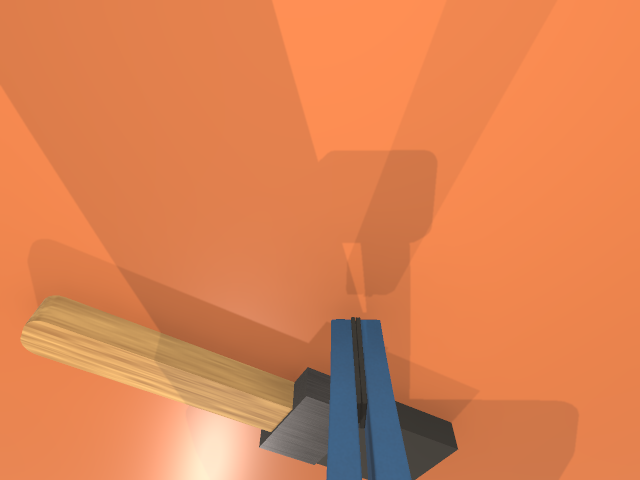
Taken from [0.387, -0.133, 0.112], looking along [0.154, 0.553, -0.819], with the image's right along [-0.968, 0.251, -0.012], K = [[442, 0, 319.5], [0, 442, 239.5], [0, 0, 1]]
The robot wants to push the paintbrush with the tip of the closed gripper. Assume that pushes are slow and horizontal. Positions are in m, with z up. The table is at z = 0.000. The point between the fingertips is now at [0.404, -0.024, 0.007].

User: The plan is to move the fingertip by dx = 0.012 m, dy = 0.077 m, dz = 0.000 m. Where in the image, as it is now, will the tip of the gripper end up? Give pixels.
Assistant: [364, 455]

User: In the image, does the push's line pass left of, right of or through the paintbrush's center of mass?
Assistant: Right of it

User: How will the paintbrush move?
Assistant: It slides, and turns clockwise by about 25° (seen from above).

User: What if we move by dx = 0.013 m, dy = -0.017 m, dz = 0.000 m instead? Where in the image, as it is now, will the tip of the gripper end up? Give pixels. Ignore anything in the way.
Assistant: [302, 300]
